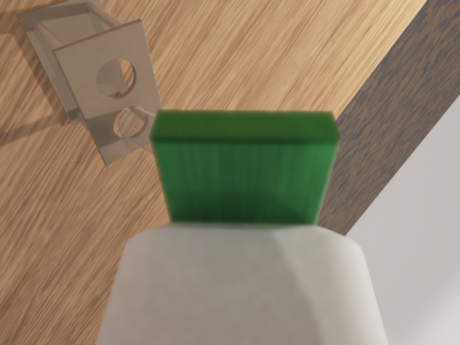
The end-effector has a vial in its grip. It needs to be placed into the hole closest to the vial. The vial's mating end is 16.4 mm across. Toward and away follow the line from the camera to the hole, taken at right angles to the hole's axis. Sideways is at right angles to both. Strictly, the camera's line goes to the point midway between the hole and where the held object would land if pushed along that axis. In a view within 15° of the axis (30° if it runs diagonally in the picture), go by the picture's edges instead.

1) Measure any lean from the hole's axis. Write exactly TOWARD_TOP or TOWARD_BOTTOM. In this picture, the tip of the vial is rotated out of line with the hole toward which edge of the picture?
TOWARD_BOTTOM
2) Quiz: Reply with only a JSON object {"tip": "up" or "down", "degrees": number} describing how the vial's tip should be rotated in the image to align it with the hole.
{"tip": "up", "degrees": 9}
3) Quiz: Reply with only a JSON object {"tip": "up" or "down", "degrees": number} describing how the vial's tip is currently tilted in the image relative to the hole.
{"tip": "down", "degrees": 9}
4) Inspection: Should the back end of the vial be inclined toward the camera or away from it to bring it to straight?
The back end should be inclined 12° away from the camera.
